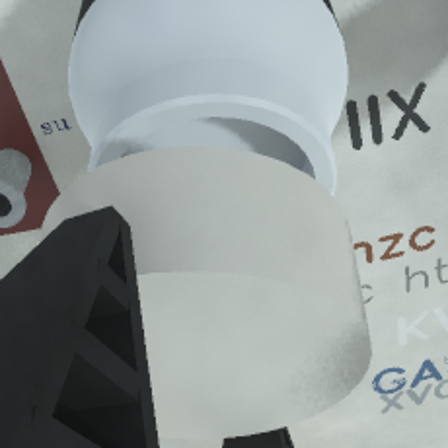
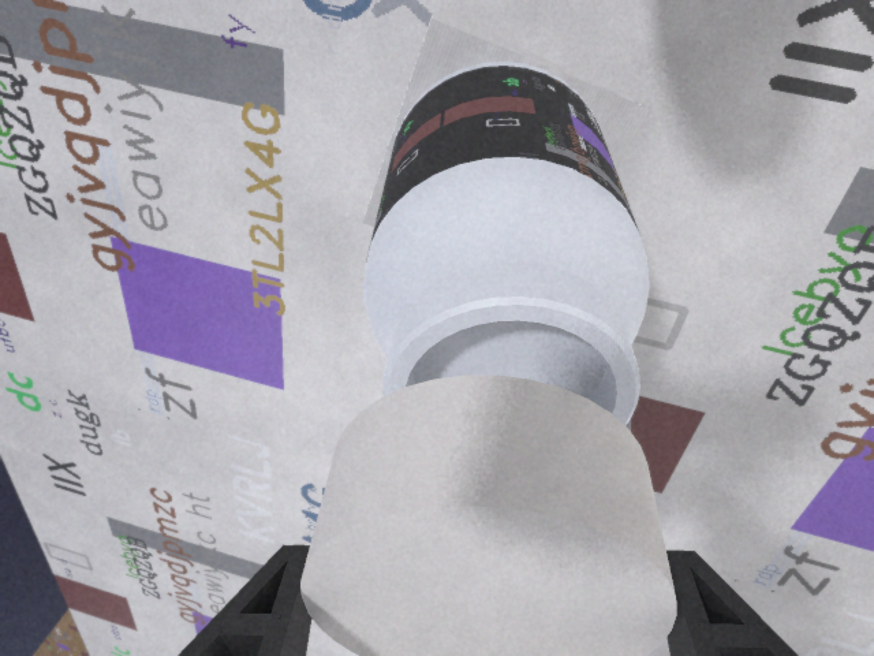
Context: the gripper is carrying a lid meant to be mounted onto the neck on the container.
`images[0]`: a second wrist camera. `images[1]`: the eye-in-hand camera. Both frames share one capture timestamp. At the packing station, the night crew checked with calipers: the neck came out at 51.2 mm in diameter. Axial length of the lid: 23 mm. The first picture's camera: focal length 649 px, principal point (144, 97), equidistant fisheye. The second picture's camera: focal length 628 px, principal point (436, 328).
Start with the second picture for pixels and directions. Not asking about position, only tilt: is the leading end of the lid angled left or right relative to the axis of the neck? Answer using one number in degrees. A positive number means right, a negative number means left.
2.1
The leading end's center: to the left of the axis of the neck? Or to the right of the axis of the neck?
Left
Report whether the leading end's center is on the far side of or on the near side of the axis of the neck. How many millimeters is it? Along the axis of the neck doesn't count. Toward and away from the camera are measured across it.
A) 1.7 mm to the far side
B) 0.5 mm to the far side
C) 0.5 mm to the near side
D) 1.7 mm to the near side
A
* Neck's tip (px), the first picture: (212, 194)
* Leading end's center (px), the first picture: (195, 259)
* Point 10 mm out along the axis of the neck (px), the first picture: (214, 233)
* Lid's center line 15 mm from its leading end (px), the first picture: (194, 330)
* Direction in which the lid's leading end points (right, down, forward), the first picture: [0.06, -0.62, 0.78]
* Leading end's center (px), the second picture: (486, 485)
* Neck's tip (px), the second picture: (509, 401)
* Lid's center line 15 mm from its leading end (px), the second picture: (484, 562)
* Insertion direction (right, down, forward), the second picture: [0.05, -0.64, 0.77]
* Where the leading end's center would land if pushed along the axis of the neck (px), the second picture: (485, 408)
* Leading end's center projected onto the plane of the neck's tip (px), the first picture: (195, 182)
